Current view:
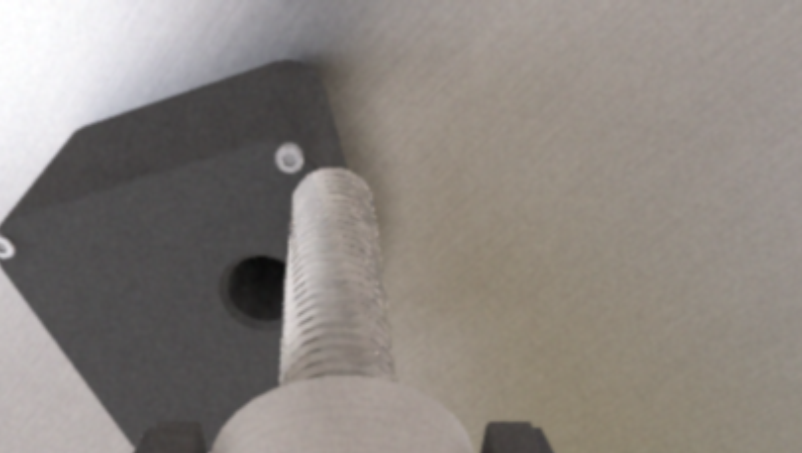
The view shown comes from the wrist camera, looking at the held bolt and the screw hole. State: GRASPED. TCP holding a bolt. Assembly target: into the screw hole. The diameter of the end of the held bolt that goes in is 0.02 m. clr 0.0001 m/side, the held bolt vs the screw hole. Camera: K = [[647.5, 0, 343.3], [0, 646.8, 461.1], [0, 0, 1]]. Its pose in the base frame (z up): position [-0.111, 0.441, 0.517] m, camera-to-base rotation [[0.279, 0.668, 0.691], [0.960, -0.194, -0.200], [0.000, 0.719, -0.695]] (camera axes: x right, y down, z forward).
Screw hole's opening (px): [263, 293]
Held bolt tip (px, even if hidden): [332, 207]
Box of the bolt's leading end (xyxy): [294, 169, 370, 243]
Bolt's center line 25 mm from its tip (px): [334, 260]
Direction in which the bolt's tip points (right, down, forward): [-0.03, -0.72, 0.69]
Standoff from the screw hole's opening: 3.1 mm
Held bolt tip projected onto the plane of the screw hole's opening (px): [332, 201]
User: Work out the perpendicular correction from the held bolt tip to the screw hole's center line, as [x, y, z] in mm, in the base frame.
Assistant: [18.9, -25.1, 0.0]
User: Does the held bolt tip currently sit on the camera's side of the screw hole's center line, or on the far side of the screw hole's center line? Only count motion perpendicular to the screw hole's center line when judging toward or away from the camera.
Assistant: Camera's side
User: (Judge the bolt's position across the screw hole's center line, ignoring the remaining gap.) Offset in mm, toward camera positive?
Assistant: 27.7 mm
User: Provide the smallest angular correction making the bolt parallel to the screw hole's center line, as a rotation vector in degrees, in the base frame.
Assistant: [2, 0, 0]
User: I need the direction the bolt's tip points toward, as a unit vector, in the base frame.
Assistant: [-0.01, -0.03, -1.00]
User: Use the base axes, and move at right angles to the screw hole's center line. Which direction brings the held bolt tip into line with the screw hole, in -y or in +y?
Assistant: -y
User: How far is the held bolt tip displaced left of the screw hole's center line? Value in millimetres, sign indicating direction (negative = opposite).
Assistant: -15.0
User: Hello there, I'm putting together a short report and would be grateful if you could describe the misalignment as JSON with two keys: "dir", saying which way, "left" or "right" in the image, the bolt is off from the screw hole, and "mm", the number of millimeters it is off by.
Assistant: {"dir": "right", "mm": 15.0}
